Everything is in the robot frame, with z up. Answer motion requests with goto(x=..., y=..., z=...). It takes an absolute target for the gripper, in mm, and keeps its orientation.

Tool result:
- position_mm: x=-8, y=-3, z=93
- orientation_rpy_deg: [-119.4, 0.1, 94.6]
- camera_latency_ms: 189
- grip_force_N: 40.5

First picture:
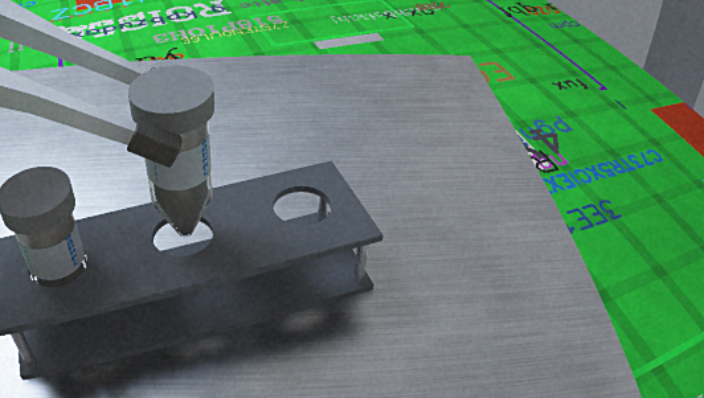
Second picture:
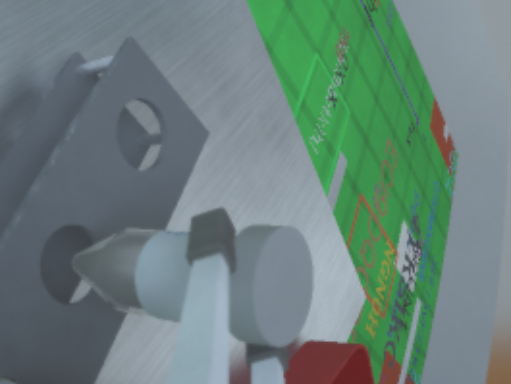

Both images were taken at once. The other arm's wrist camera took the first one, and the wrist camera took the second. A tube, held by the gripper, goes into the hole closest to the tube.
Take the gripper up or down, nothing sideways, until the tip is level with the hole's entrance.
goto(x=-8, y=-3, z=92)
